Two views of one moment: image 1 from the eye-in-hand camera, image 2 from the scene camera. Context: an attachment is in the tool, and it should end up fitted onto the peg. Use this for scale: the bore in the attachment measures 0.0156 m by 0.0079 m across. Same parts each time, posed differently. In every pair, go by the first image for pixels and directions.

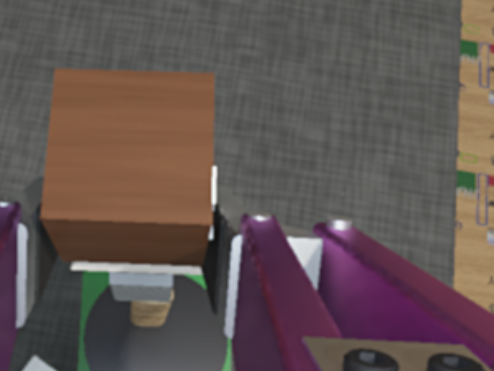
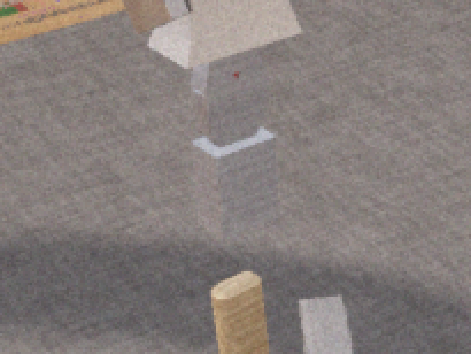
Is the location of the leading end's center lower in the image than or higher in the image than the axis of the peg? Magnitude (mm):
0.9 mm lower
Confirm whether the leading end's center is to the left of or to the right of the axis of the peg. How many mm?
4.3 mm left
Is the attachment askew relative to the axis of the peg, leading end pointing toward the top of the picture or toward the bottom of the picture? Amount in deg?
0°
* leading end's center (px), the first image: [143, 284]
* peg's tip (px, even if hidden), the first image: [153, 292]
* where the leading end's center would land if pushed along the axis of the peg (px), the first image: [141, 294]

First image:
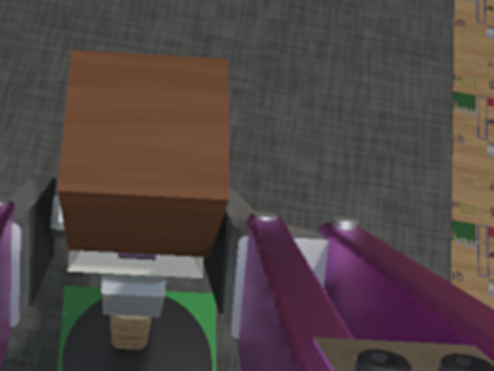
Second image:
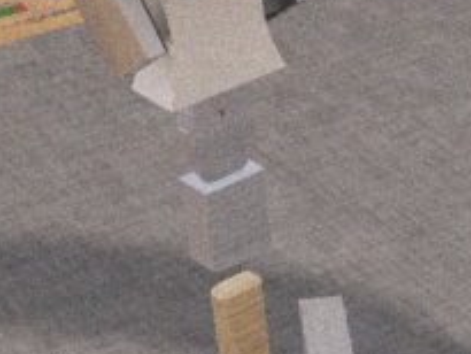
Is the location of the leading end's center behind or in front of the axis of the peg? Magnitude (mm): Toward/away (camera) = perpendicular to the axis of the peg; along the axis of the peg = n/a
0.0 mm
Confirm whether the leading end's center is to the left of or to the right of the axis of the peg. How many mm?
0.0 mm
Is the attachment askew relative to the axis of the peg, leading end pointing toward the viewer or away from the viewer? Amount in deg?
0°
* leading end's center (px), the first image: [132, 299]
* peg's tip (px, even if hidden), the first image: [131, 307]
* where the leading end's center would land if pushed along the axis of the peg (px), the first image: [131, 307]

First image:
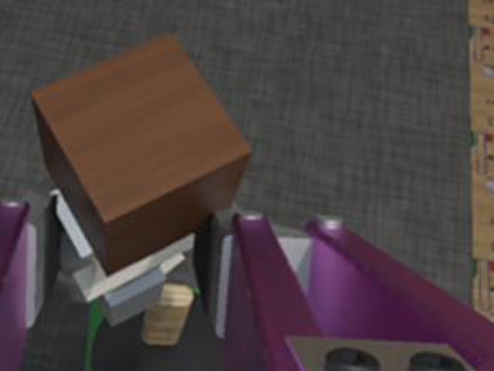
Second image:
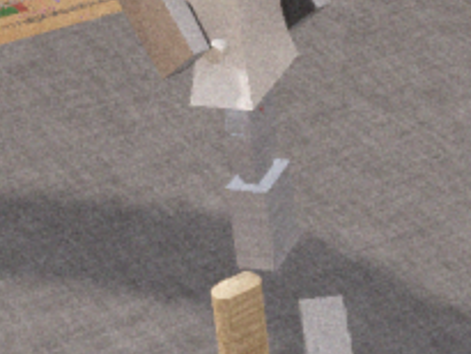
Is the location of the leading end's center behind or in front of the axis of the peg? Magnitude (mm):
5.6 mm in front
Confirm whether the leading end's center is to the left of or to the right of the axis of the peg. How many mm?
13.9 mm left
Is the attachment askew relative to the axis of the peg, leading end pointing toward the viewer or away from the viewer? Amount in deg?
3° away
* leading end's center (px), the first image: [128, 299]
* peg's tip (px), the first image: [171, 292]
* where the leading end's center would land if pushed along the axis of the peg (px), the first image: [128, 300]

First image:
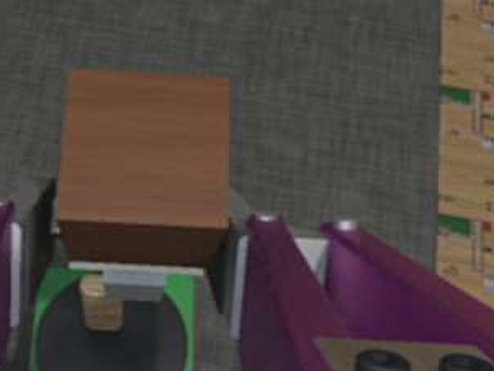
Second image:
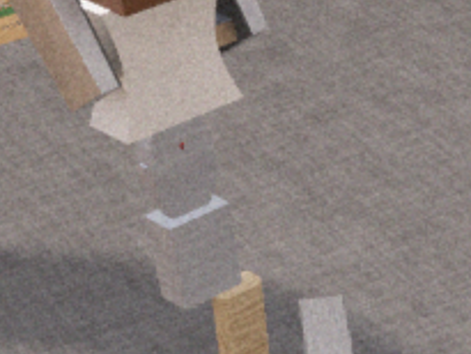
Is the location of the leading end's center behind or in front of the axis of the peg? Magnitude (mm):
0.4 mm in front
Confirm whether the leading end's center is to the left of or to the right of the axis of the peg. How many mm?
10.9 mm right
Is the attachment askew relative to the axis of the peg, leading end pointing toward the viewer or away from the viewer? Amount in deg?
5° away
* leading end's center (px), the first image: [133, 283]
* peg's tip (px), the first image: [101, 283]
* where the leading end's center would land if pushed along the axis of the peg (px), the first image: [133, 285]
